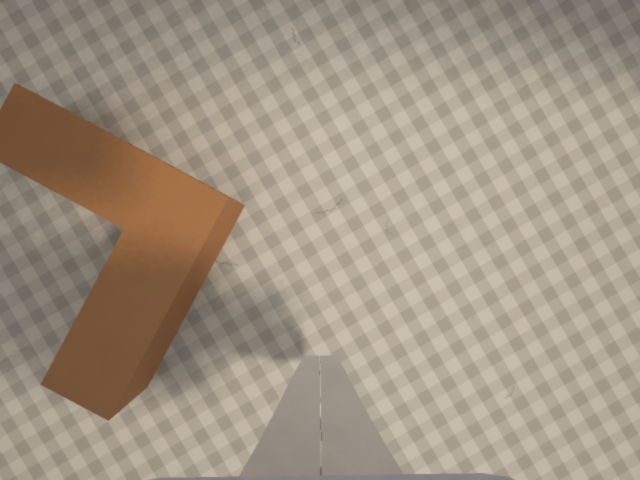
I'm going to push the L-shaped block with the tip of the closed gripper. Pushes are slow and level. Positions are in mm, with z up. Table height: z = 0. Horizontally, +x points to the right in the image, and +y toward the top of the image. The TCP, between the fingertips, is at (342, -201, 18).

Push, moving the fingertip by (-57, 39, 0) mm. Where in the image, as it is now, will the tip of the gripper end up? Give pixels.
(149, 255)

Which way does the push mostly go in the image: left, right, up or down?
left

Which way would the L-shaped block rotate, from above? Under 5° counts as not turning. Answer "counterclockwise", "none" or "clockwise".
none
